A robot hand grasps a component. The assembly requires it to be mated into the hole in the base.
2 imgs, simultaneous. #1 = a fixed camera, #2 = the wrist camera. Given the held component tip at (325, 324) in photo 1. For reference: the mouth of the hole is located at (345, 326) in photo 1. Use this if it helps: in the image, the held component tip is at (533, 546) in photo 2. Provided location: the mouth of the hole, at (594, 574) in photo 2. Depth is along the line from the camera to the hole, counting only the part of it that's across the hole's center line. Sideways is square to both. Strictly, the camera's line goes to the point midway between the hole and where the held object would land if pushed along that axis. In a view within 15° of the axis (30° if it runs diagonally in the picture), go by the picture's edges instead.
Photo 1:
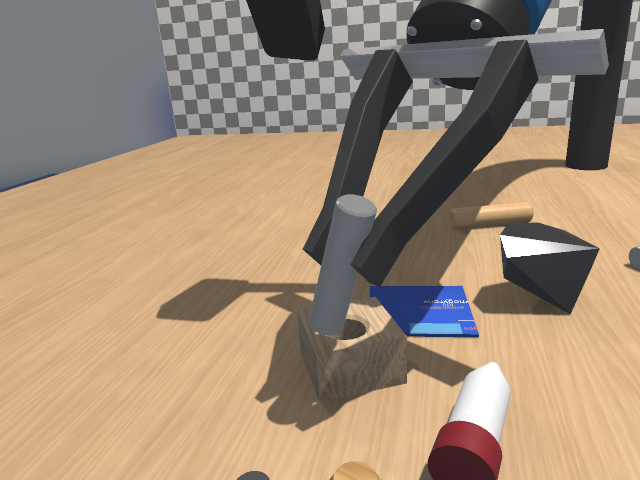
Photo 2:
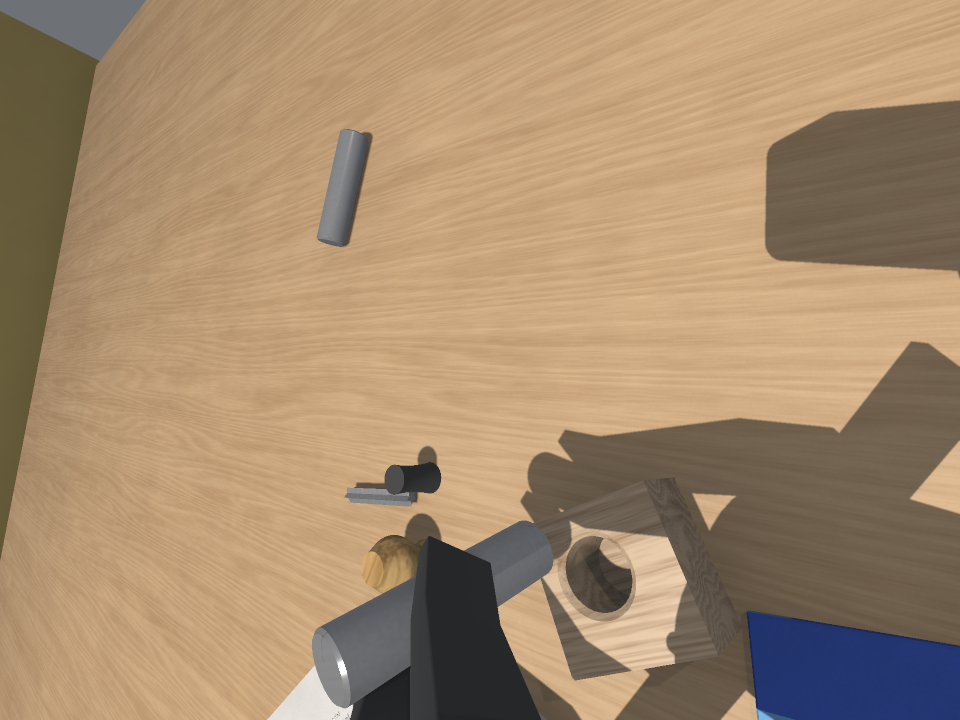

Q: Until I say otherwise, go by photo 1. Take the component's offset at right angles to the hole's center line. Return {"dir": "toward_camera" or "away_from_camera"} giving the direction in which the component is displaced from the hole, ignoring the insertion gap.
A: {"dir": "toward_camera"}

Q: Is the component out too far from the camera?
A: No

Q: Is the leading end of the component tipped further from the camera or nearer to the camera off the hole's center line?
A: Further

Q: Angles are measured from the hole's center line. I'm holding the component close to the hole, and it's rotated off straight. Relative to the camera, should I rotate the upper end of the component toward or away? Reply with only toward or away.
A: away

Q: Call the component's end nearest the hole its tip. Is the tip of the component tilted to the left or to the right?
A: The tip is tilted to the left.

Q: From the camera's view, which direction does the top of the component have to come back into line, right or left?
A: Left
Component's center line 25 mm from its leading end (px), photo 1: (336, 283)
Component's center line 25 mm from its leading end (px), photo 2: (472, 583)
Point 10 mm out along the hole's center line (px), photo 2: (578, 581)
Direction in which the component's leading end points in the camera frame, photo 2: [0.74, -0.15, 0.66]
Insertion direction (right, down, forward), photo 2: [0.63, 0.15, 0.77]
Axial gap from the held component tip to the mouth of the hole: 10.1 mm
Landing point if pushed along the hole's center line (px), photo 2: (550, 542)
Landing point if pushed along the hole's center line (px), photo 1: (326, 342)
